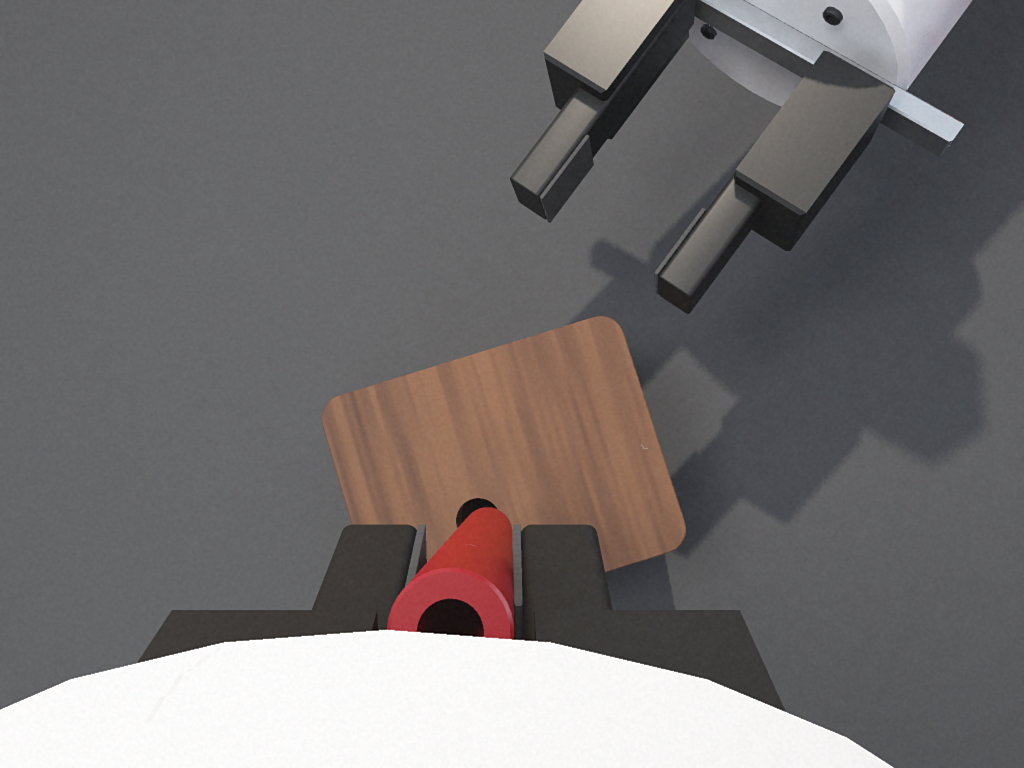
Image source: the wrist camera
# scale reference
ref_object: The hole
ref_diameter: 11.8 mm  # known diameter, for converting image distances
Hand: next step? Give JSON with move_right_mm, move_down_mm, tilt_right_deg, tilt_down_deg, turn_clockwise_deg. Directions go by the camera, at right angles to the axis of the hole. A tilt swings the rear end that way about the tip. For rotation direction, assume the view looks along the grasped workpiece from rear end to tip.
{"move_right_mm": -3.1, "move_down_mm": -1.0, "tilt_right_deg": 0, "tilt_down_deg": 0, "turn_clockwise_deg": 0}
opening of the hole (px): (478, 520)
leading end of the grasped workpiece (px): (487, 532)
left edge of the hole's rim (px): (455, 520)
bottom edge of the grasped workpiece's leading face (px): (487, 557)
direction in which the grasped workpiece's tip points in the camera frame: [0.00, 0.09, 1.00]
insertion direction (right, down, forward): [0.00, 0.08, 1.00]
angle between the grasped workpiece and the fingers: 22°

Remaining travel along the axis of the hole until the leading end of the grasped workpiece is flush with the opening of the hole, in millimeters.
Unclear when looking along the axis: roughly 12 to 38 mm. A look from the side would help.
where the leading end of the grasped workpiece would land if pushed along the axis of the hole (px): (490, 524)
